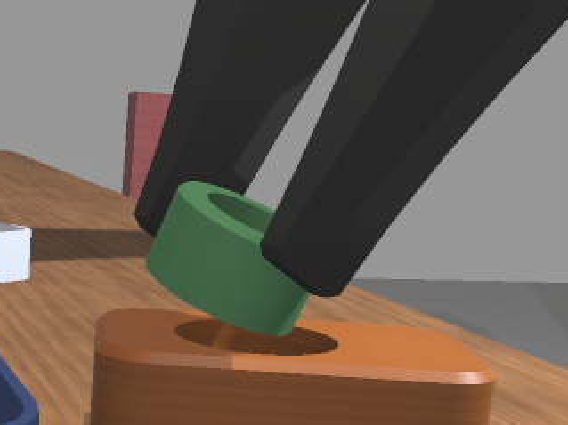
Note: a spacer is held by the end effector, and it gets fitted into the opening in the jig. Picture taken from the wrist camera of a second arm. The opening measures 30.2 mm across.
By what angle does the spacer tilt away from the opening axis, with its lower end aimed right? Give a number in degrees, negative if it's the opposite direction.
-20
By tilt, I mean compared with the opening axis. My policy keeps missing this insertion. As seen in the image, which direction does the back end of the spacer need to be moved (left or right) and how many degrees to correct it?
Left, 20 degrees
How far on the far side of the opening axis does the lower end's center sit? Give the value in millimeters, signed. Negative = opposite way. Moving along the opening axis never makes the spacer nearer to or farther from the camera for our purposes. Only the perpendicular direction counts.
1.7
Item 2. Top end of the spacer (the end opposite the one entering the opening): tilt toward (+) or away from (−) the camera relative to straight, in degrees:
6°
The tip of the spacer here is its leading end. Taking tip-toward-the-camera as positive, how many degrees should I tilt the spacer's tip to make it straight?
6 degrees
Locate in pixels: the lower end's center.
(219, 294)
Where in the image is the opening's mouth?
(256, 336)
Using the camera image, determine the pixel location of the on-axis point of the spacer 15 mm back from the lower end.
(254, 220)
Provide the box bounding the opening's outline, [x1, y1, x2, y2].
[174, 319, 338, 355]
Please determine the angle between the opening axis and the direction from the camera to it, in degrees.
79 degrees
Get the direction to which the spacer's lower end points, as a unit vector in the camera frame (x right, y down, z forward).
[-0.40, 0.82, 0.41]
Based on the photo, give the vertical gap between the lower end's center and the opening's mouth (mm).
6.8 mm
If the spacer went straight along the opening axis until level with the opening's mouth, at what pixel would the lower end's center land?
(215, 330)
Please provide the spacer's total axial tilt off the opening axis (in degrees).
21 degrees
